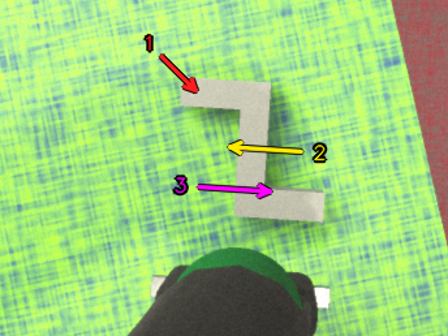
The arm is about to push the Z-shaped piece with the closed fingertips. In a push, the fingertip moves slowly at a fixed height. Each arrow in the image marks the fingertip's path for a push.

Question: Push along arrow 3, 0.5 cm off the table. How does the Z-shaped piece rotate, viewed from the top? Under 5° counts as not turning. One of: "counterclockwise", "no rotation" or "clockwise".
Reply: counterclockwise
